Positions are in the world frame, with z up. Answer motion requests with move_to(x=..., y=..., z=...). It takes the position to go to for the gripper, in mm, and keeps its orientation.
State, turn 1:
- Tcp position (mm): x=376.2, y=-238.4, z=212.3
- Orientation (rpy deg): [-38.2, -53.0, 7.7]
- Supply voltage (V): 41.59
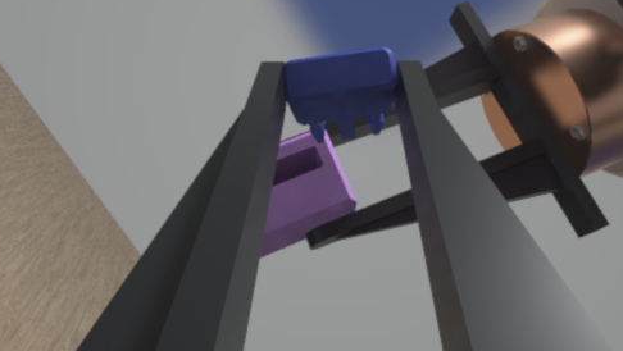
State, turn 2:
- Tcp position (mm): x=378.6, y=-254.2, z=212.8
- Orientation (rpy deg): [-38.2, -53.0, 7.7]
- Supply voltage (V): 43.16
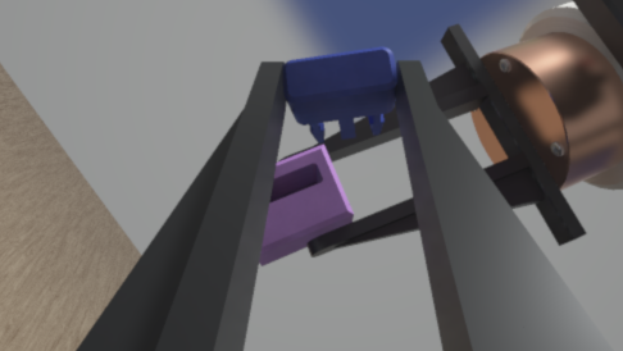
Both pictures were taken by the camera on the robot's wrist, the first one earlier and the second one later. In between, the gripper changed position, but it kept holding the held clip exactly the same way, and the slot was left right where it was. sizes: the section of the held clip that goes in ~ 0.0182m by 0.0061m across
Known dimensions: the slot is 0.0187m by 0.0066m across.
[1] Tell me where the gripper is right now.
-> x=378.6, y=-254.2, z=212.8
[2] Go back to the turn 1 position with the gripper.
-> move_to(x=376.2, y=-238.4, z=212.3)
